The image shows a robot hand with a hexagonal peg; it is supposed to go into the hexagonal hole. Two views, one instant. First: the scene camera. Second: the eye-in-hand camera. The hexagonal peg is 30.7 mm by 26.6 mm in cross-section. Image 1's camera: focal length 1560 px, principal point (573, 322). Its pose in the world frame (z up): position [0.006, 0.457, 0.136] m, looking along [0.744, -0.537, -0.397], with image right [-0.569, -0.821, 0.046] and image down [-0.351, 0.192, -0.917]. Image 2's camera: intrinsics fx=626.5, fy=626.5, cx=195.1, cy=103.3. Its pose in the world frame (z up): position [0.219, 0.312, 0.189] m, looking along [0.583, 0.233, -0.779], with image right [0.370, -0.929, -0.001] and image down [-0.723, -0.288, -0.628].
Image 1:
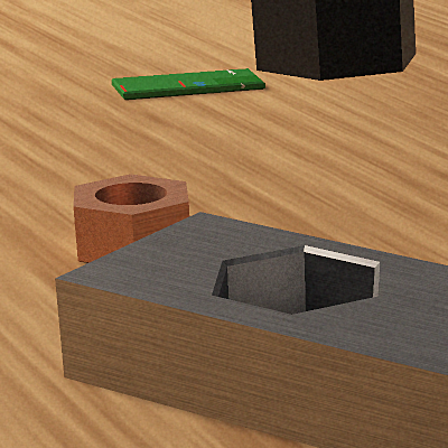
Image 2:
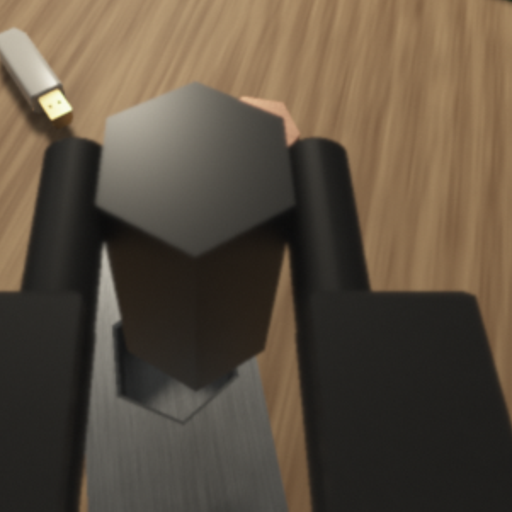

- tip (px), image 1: (338, 62)
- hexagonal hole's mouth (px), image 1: (298, 278)
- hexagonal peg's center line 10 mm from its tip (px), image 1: (334, 7)
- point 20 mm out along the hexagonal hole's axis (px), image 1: (295, 180)
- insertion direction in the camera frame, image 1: [-0.05, 0.92, 0.40]
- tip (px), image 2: (196, 312)
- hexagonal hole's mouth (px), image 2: (173, 350)
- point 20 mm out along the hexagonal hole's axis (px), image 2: (171, 323)
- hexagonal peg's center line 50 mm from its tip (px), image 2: (195, 163)
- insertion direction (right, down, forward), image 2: [0.00, 0.63, 0.78]
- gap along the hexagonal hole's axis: 42.7 mm
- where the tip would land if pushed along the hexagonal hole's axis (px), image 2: (196, 374)
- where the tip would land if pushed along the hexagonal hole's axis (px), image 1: (341, 276)
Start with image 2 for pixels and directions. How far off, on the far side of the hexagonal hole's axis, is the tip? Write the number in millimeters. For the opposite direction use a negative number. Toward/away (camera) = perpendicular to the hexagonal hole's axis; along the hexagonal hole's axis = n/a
-6.2
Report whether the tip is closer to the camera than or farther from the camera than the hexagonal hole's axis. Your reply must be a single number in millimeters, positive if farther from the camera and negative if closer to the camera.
-6.2
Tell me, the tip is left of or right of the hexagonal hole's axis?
right
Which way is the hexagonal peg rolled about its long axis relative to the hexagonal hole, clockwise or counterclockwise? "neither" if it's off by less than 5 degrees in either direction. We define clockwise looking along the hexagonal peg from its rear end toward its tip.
clockwise
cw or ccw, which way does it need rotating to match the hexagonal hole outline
ccw
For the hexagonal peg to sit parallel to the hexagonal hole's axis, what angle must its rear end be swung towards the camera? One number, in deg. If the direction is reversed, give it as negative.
+3
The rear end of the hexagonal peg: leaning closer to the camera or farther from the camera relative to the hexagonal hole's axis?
farther
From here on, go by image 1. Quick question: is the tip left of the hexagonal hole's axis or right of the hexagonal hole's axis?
right
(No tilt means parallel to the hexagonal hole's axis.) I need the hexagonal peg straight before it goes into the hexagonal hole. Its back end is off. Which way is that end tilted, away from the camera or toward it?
Away from the camera.
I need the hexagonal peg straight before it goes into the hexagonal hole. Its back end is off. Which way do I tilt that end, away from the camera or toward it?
Toward the camera.
